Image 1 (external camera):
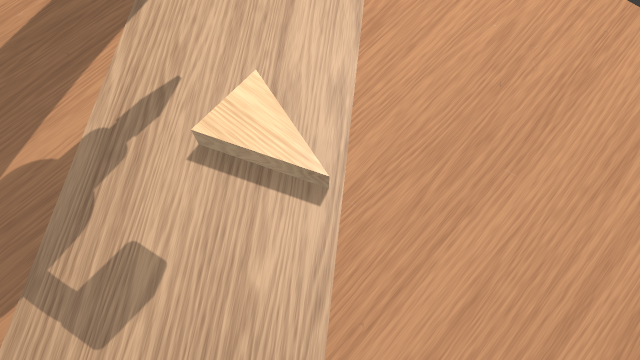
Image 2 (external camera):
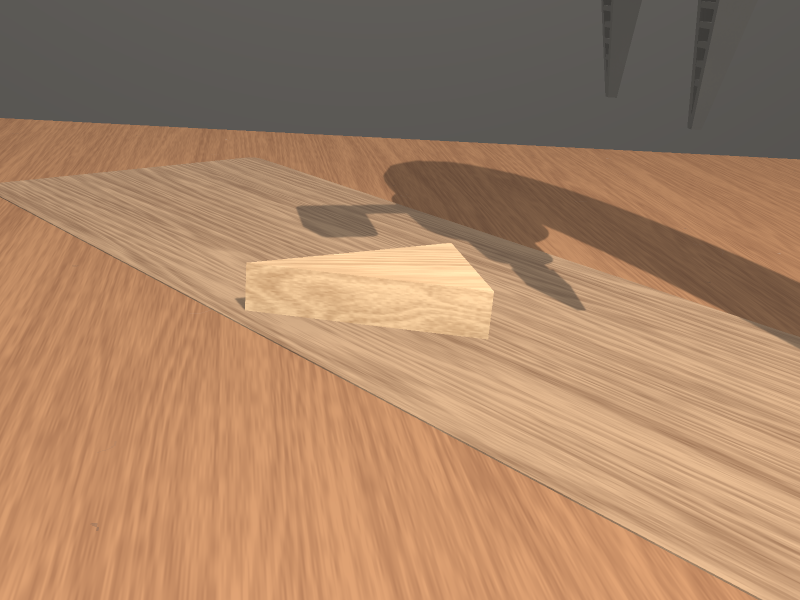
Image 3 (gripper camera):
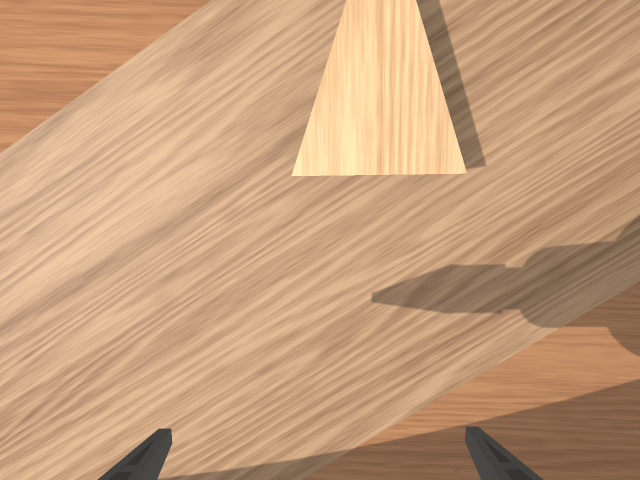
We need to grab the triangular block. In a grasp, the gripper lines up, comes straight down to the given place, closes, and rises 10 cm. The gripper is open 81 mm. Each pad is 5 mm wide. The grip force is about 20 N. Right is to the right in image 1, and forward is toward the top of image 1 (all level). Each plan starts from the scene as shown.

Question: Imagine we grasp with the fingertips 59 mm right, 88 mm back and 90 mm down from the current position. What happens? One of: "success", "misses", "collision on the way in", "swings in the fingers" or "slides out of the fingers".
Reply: success

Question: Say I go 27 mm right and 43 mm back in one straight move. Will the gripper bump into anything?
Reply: No.

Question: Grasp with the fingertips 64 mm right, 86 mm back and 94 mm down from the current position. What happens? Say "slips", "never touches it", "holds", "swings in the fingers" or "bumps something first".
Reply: holds

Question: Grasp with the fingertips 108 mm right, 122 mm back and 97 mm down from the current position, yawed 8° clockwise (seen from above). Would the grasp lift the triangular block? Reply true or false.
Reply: true

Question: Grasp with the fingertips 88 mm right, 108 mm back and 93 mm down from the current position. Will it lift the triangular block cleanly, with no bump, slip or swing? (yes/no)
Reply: yes
